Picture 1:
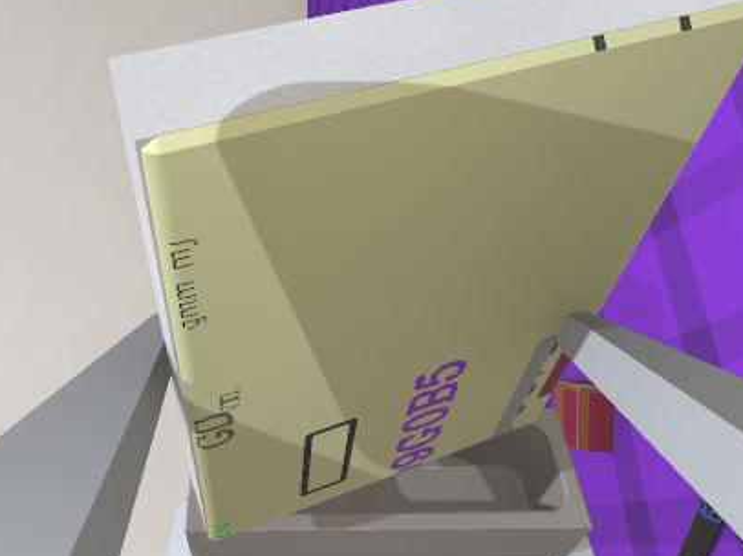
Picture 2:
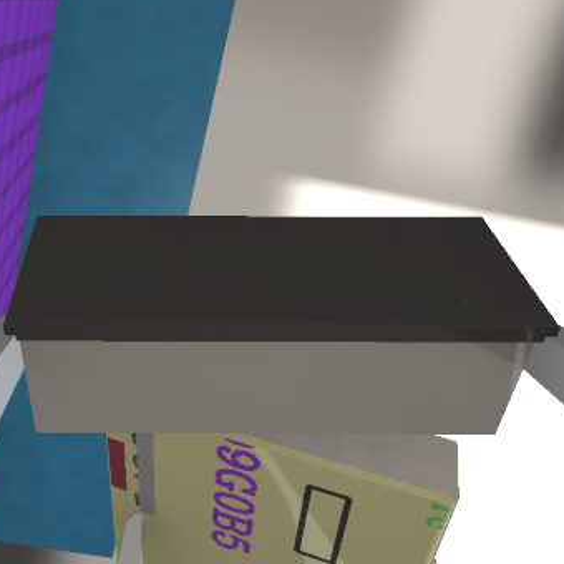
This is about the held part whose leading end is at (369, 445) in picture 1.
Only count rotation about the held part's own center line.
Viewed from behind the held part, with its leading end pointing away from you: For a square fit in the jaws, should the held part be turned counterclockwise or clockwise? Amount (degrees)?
19° clockwise
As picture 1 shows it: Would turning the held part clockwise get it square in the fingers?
Yes
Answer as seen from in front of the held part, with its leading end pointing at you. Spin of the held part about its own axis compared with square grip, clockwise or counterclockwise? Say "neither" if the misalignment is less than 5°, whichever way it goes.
Clockwise
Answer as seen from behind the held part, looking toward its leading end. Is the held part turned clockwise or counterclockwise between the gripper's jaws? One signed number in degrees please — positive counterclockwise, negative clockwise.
19
